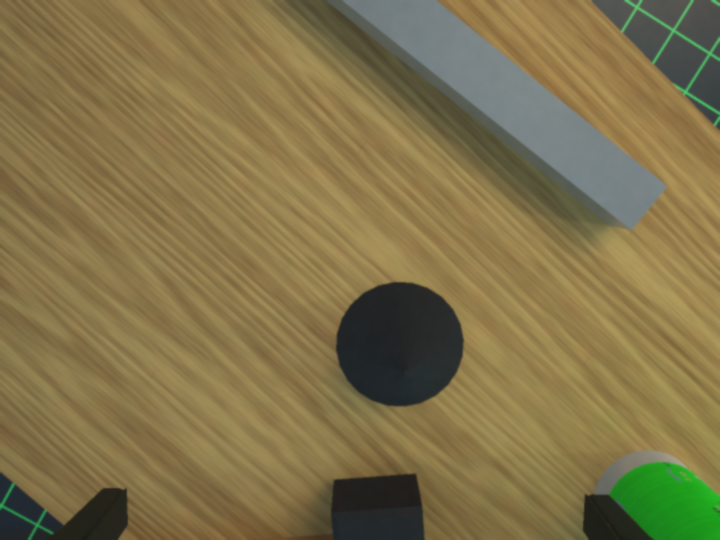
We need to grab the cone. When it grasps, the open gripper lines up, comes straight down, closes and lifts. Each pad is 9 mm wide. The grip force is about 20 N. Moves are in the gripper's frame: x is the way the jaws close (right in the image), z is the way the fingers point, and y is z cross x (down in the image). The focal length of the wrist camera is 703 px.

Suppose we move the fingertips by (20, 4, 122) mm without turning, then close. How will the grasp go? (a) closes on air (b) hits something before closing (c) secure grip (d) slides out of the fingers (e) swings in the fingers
a

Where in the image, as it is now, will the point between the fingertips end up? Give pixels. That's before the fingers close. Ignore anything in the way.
(407, 380)

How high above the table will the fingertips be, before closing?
60 mm

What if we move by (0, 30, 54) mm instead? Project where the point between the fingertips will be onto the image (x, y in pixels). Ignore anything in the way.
(355, 520)
